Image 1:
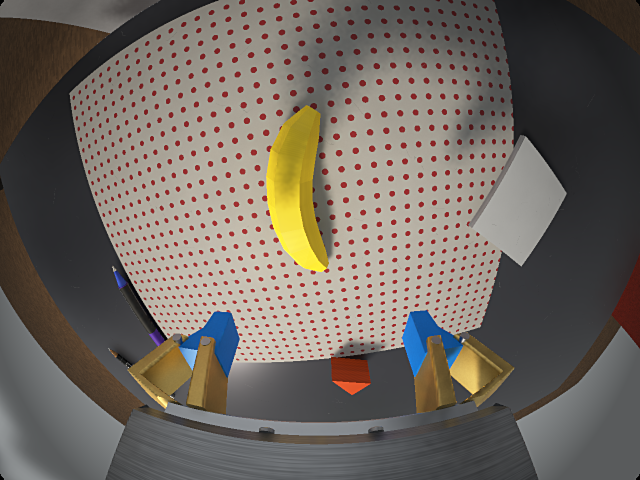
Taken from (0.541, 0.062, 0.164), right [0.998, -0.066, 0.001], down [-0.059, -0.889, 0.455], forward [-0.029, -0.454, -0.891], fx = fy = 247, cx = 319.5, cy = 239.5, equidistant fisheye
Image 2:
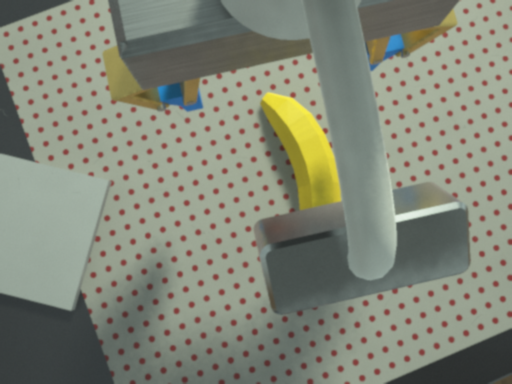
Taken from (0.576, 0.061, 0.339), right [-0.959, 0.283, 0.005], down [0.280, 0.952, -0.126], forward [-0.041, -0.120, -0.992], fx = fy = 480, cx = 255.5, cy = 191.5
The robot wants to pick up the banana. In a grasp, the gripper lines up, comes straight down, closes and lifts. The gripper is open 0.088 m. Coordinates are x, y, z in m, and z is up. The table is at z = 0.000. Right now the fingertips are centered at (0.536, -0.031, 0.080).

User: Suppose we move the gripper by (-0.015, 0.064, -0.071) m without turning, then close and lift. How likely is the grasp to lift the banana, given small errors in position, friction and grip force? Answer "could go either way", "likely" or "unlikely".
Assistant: likely

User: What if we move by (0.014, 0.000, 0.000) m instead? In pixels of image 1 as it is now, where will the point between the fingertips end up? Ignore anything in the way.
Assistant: (349, 328)

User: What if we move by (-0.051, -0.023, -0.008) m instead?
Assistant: (240, 345)

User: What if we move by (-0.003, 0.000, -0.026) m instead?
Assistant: (316, 297)

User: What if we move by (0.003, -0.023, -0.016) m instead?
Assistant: (328, 334)

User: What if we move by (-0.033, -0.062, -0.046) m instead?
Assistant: (284, 340)
